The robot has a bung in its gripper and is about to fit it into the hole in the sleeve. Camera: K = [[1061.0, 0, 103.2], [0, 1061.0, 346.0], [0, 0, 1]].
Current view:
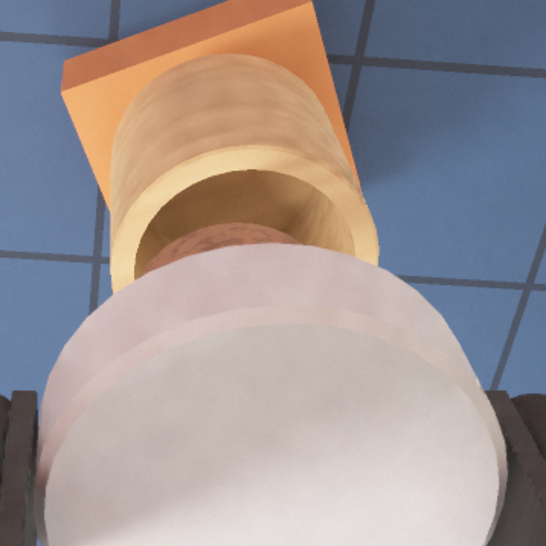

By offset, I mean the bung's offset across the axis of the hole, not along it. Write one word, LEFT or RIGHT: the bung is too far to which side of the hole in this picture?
LEFT

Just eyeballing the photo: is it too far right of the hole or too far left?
It's too far left.

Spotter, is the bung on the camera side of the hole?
Yes

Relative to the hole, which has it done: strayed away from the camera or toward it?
toward

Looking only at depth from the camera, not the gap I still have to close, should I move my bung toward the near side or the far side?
Toward the far side.
